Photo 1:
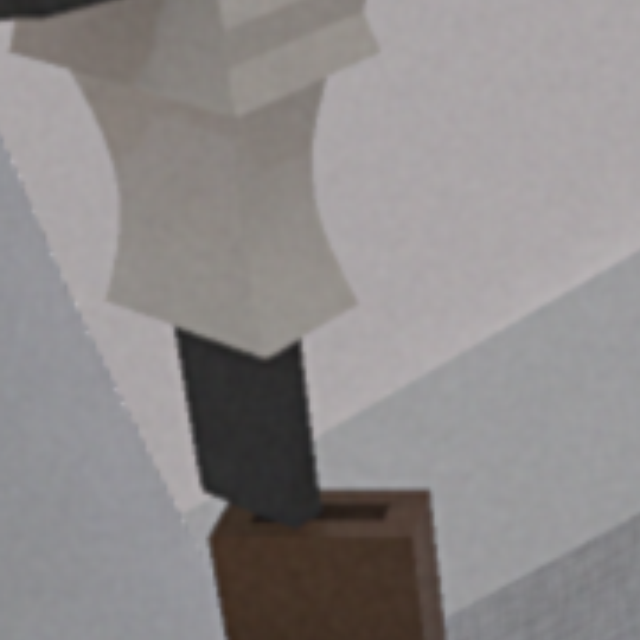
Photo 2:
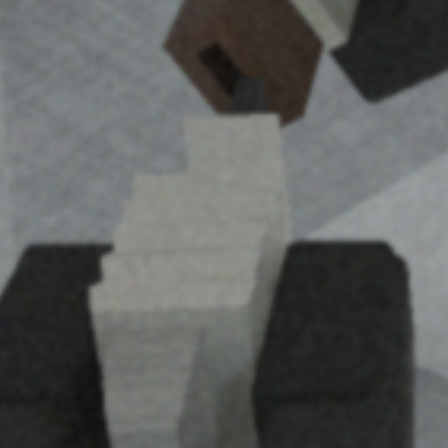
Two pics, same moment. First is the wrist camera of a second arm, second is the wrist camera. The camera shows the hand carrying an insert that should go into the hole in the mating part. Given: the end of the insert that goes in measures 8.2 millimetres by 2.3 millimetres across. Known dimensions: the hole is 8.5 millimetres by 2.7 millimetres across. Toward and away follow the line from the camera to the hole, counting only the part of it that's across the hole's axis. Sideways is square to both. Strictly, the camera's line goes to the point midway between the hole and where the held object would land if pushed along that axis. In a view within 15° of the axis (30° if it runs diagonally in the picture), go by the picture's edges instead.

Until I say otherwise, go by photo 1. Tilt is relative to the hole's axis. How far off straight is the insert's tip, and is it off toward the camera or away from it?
7°, away from the camera
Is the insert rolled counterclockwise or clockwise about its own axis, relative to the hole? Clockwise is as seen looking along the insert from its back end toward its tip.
Clockwise
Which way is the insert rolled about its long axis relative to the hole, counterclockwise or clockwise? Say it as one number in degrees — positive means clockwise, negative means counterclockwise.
30
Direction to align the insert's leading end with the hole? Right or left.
Right
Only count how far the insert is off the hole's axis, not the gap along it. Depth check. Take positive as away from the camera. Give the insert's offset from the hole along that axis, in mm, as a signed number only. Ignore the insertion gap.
+1
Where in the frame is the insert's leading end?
(261, 503)
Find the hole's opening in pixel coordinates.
(321, 512)
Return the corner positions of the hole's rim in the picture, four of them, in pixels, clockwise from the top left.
(260, 503), (390, 503), (383, 521), (250, 521)
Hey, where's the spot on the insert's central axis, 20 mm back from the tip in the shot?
(218, 203)
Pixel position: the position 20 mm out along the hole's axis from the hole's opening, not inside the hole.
(276, 199)
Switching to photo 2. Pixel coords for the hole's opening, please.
(233, 81)
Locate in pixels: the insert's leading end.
(255, 115)
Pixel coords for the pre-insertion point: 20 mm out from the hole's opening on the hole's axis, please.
(191, 196)
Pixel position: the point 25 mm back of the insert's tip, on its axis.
(223, 241)
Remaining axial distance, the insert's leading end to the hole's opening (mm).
1 mm
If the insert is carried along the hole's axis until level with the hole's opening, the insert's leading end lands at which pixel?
(256, 112)
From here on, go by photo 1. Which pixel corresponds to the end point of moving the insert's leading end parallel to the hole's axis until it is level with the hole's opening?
(262, 512)
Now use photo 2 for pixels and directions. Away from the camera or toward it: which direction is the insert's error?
Away from the camera.
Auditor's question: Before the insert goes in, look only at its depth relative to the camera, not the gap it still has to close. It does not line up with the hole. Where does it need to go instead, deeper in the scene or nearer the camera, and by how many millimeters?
Nearer the camera, 2 mm
